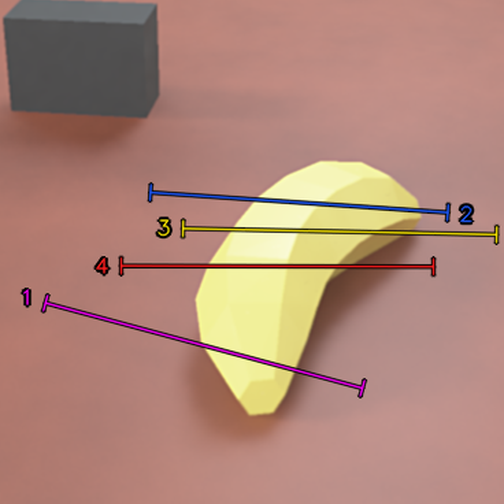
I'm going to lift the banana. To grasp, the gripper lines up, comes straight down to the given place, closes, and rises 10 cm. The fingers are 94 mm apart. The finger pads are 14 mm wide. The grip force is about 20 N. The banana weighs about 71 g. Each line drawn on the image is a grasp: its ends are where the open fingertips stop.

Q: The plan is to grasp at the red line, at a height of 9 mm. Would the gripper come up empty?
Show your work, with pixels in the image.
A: Open fingertips: [121, 265] and [433, 266]
Way in: clear.
The fingers overlap it by 21 mm from their tips.
Width at the pads: 40 mm
Once gripped, the pads press on it about 5° from head-on.
Weight: about 71 g
Center of mass: [298, 255], 4 mm horizontally from the middle of where it's gripped
The pads can hold that.
Answer: No
